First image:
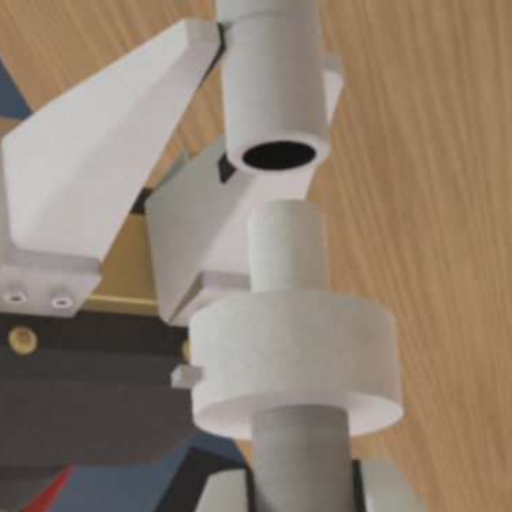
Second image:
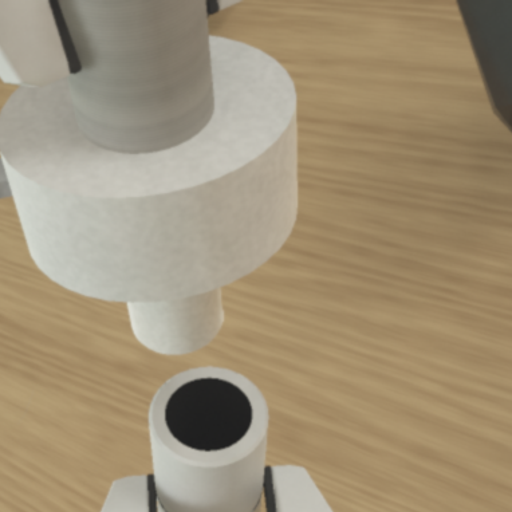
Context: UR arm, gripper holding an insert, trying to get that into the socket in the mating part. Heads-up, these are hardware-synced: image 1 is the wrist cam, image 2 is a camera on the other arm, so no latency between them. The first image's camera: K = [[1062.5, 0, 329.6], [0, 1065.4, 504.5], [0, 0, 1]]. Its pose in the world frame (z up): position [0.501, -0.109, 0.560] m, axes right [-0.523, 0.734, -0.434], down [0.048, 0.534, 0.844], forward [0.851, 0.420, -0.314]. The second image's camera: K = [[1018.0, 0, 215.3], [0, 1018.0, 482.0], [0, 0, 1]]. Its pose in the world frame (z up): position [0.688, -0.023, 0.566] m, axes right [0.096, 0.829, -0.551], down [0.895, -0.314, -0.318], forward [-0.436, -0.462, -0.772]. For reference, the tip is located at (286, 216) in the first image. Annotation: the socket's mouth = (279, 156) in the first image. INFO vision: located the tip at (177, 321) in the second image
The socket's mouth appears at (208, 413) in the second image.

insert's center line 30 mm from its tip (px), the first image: (300, 435)
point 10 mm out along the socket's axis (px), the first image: (284, 226)
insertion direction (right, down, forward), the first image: [-0.08, -0.99, 0.08]
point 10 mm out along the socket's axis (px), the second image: (208, 363)
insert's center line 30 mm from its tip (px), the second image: (141, 86)
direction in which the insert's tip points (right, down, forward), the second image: [0.08, 0.56, 0.82]
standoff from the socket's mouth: 11 mm
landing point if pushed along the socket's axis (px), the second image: (180, 377)
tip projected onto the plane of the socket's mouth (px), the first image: (279, 137)
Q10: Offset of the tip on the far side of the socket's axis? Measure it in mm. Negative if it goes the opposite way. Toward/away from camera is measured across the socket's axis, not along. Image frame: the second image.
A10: 5
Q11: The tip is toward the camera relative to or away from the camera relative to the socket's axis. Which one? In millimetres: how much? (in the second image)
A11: away, 5 mm
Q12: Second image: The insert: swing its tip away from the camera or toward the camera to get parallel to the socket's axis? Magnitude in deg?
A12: away, 5°
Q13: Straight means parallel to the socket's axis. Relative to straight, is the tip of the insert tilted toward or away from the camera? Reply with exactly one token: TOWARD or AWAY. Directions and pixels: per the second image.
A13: TOWARD
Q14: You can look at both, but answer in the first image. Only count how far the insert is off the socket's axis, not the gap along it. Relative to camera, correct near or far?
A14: Far
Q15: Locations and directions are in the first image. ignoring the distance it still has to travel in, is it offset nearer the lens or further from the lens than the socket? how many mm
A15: nearer the lens, 6 mm
